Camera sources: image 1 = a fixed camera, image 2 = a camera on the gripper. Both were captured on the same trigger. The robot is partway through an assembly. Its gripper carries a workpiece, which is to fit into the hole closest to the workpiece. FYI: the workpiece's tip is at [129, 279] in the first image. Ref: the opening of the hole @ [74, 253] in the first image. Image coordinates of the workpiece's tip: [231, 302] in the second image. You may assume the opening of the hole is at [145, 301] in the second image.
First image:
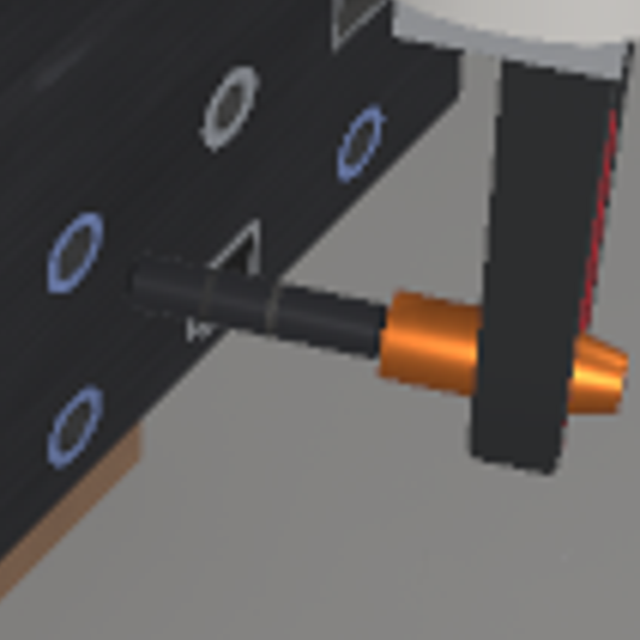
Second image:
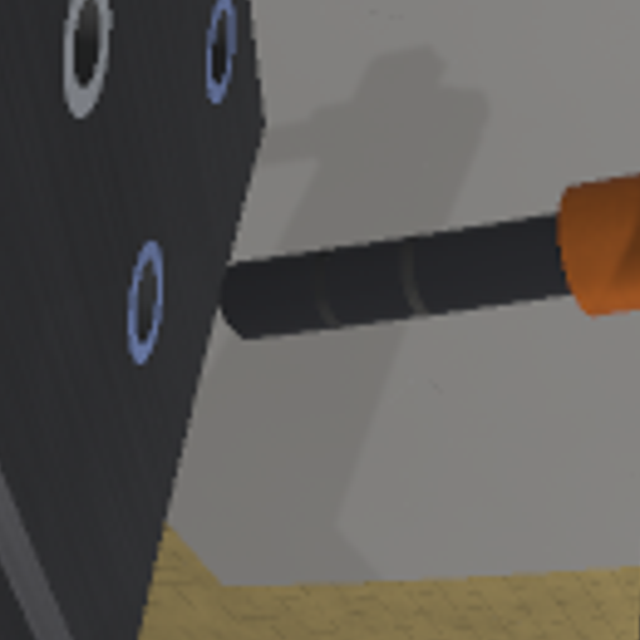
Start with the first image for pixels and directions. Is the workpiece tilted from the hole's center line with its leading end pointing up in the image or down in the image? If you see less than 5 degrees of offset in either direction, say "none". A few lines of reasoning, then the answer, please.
Leading end at [129, 279]
50 mm back along its center line: [564, 370]
If it were straight, that would be at [503, 483]
The difference has a component of 130.0 px up in the image
At about 9.29 px/mm, that's 130.0 / 9.29 = 14.0 mm
Its back end leans asin(14.0 / 50) = 16° that way, so its leading end points down in the image
So: down
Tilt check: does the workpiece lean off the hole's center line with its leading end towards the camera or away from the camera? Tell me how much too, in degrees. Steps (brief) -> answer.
If it were straight, the workpiece would be seen about 66° from end-on
It's seen about 80° from end-on
Its back end leans 80 - 66 = 14° away from the camera, so its leading end points towards the camera
So: 14 degrees towards
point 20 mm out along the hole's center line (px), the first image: [217, 331]
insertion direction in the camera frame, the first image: [-0.82, -0.38, 0.44]
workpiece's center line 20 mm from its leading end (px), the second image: [459, 270]
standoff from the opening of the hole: 7.2 mm
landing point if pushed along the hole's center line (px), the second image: [145, 291]
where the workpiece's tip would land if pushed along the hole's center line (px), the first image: [79, 251]
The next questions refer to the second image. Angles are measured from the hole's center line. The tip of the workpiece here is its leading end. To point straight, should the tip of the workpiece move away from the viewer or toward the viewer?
toward
